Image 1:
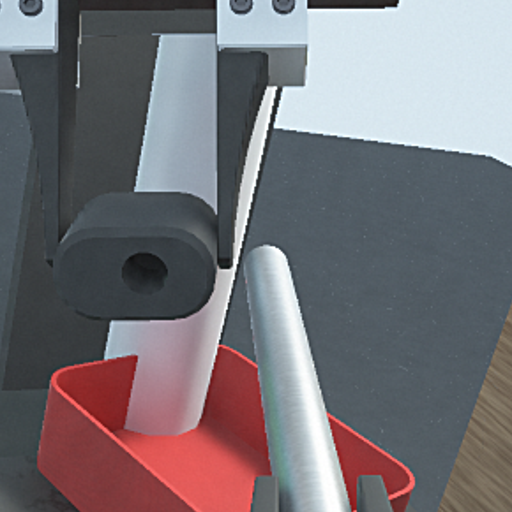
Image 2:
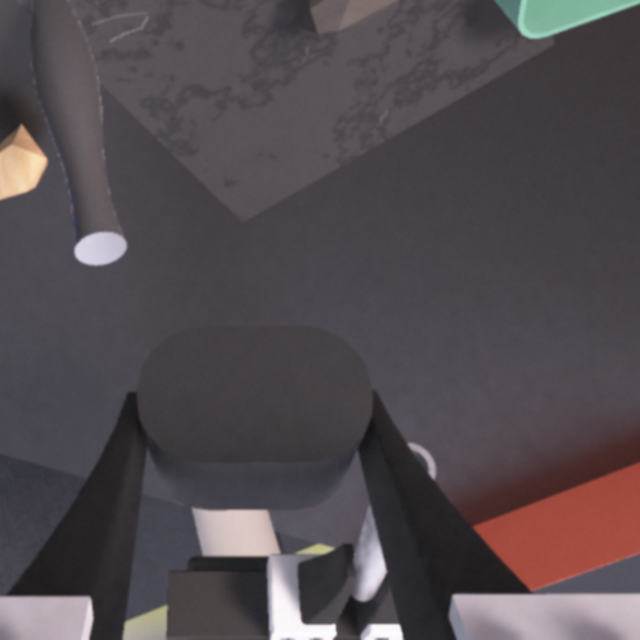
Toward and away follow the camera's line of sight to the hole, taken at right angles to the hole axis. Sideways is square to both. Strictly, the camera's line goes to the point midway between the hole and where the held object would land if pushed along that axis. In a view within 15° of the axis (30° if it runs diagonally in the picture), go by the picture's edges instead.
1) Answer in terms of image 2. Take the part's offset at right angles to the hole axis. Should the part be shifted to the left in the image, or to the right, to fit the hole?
It should be shifted to the left.
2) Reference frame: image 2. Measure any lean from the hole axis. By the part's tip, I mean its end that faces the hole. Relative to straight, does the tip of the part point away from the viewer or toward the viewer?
toward
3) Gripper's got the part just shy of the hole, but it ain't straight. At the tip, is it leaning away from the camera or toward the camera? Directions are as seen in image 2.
Toward
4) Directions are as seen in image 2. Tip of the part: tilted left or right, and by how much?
Left by 4°
